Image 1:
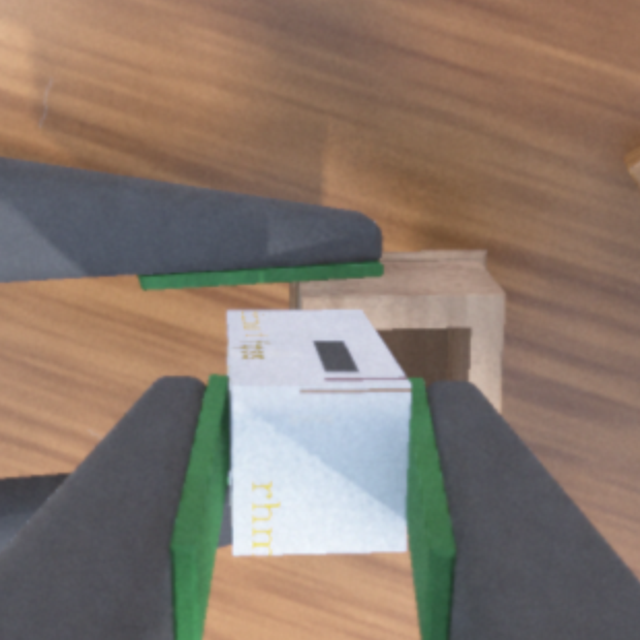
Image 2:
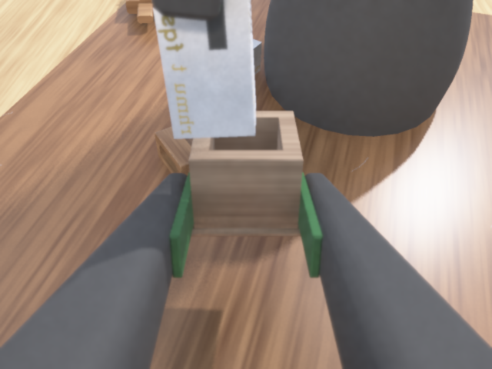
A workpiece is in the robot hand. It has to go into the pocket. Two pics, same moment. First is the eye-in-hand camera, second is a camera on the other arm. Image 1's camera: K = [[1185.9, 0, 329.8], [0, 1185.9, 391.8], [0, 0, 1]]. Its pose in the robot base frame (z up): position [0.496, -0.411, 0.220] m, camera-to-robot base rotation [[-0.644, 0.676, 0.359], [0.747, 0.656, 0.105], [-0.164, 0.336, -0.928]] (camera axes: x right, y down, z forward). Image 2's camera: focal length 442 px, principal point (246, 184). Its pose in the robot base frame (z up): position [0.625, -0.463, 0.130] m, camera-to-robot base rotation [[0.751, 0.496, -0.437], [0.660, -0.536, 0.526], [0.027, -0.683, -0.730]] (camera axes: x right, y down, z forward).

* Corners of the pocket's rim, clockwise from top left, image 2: (213, 117), (278, 117), (283, 150), (208, 150)
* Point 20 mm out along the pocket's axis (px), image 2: (246, 69)
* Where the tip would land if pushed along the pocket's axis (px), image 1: (292, 351)
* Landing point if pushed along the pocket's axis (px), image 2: (219, 162)
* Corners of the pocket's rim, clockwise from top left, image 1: (335, 329), (471, 327), (467, 454), (335, 457)
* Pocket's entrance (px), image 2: (246, 132)
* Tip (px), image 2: (217, 120)
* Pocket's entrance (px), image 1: (402, 393)
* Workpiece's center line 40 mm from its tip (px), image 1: (317, 459)
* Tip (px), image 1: (294, 375)
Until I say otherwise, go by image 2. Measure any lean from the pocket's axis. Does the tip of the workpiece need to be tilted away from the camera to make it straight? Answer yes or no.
yes
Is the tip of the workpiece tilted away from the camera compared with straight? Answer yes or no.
no
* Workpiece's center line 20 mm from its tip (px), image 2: (209, 42)
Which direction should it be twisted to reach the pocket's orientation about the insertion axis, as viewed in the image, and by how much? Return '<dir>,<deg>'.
counterclockwise,2
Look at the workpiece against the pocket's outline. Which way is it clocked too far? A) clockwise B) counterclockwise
A
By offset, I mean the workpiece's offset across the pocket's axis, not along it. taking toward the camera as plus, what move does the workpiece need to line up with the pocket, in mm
-17 mm
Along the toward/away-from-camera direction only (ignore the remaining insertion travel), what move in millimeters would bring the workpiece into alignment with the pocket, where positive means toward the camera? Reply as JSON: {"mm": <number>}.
{"mm": -17}
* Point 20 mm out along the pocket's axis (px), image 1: (417, 436)
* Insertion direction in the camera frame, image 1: [-0.05, -0.31, 0.95]
